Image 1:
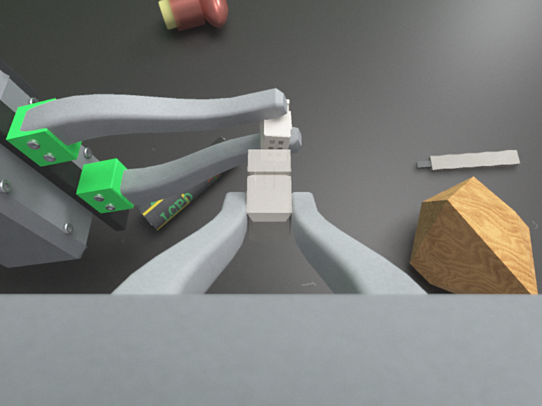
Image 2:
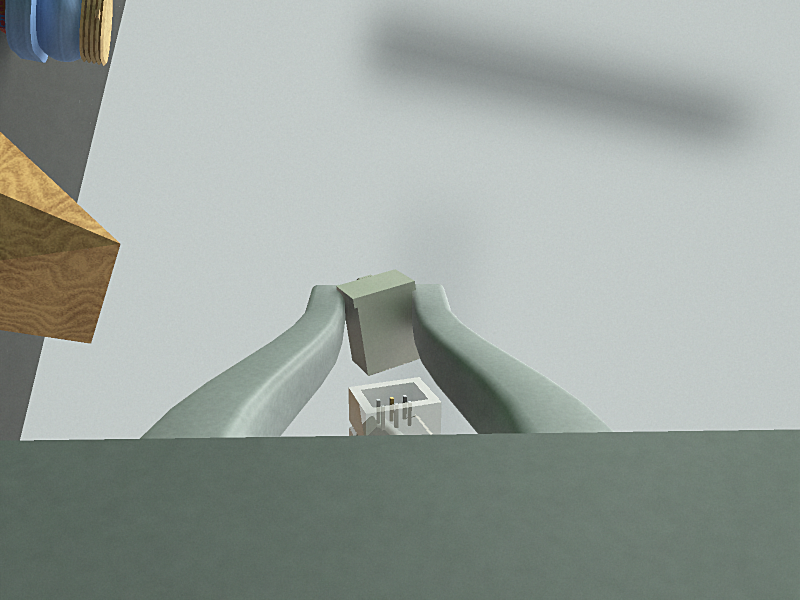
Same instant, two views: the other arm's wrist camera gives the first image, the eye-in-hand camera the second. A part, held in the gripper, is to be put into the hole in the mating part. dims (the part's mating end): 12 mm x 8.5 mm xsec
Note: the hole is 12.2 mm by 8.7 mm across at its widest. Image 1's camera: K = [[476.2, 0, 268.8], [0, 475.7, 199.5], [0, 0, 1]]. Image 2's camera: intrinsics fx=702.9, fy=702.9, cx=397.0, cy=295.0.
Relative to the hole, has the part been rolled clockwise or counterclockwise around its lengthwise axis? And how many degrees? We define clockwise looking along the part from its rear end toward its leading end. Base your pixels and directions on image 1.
counterclockwise, 6 degrees
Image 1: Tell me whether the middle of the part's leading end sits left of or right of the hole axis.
right
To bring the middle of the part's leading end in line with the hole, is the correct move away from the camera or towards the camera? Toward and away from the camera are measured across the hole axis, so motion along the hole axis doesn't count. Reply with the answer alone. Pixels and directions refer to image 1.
towards
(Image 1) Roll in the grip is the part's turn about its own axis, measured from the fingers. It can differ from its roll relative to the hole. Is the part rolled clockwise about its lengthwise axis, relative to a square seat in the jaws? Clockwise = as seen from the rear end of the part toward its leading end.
no
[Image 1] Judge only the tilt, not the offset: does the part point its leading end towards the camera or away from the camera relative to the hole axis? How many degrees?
towards, 8 degrees
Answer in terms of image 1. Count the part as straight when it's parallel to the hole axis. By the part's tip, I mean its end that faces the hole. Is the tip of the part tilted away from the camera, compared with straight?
No
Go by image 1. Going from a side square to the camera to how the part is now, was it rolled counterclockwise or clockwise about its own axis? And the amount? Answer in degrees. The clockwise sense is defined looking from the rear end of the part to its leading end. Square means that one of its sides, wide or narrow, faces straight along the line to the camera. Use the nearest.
counterclockwise, 9 degrees
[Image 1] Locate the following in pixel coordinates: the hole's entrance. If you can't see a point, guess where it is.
(269, 164)
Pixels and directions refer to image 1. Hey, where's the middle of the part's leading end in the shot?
(275, 148)
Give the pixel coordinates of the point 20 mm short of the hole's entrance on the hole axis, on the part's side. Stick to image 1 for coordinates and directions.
(269, 116)
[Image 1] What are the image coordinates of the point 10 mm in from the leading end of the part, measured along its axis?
(274, 128)
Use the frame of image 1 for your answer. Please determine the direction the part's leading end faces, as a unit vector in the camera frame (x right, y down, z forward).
[0.02, 0.78, -0.62]
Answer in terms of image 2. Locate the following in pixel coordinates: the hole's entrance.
(394, 394)
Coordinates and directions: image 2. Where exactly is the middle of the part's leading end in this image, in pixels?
(386, 360)
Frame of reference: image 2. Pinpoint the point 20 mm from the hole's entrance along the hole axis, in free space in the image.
(394, 305)
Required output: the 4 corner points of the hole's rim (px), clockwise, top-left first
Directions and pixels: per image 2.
(360, 389), (413, 382), (428, 399), (372, 407)
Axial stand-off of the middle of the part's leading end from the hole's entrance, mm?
7.2 mm
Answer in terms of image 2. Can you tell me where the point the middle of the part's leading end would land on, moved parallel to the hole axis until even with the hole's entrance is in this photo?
(385, 391)
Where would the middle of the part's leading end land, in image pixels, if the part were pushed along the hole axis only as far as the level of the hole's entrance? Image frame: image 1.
(275, 166)
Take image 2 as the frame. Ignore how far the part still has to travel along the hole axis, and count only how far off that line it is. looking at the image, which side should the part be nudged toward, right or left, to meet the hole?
right
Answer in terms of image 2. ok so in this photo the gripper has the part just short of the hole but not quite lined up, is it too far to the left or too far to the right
too far to the left
